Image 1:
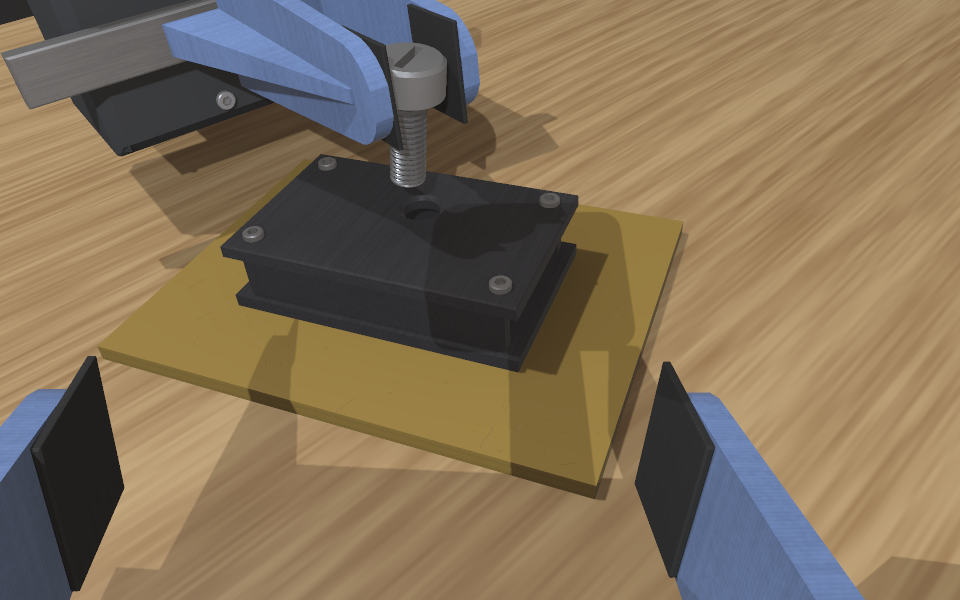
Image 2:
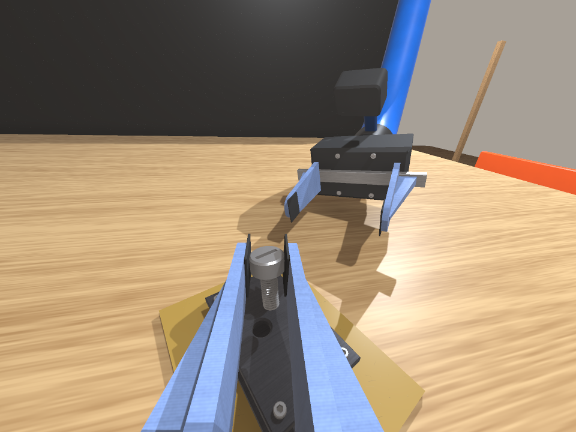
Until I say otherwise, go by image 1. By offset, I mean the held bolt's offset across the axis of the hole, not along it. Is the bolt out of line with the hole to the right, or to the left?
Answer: left
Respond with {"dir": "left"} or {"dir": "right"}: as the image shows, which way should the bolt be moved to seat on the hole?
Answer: {"dir": "right"}
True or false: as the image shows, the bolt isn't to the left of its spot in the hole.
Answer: False
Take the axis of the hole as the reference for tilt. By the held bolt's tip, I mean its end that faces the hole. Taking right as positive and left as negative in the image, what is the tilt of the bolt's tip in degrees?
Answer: -6°
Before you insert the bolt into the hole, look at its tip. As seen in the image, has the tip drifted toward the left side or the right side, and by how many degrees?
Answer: The left side, 6 degrees
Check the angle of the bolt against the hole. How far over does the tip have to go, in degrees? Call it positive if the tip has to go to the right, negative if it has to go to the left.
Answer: +6°
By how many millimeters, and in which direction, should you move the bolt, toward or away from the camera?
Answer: 5.6 mm away from the camera
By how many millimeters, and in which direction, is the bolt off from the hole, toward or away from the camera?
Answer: 5.6 mm toward the camera
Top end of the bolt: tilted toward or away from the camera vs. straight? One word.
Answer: toward
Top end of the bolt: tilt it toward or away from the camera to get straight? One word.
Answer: away
